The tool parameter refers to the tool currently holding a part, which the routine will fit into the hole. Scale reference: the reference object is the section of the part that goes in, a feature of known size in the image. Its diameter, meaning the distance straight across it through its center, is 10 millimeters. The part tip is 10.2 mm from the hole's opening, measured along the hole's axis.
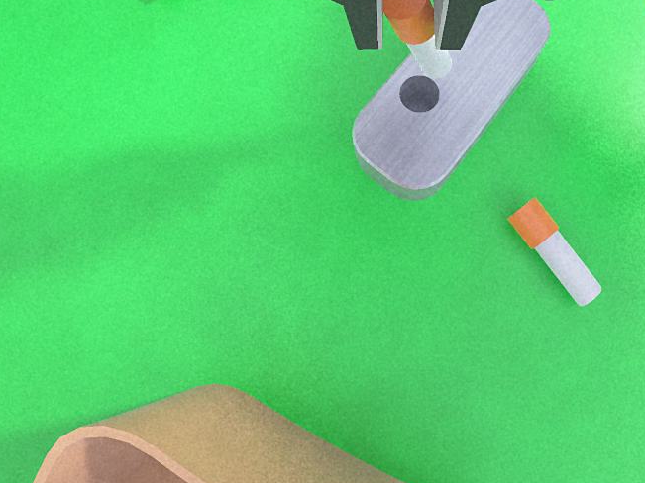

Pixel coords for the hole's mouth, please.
(419, 93)
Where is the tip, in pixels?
(436, 65)
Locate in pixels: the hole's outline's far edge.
(422, 75)
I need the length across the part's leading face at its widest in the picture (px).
28 px
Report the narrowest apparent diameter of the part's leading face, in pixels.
25 px
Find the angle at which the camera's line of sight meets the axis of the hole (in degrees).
23°
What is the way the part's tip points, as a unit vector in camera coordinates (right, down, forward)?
[0.29, 0.32, 0.90]
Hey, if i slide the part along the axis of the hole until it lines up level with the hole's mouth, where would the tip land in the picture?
(434, 79)
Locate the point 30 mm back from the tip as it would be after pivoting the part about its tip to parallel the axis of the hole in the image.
(446, 16)
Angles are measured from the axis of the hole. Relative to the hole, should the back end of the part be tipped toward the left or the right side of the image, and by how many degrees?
Toward the right side, 17 degrees
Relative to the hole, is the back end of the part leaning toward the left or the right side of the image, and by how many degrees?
Toward the left side, 17 degrees
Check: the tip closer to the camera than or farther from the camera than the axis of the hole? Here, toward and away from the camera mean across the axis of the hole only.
farther
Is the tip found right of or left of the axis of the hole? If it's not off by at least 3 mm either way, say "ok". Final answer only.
right
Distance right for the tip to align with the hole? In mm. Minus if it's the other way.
-4.0
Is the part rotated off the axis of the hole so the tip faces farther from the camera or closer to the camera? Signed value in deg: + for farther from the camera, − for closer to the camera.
3
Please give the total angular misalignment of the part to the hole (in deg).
17°
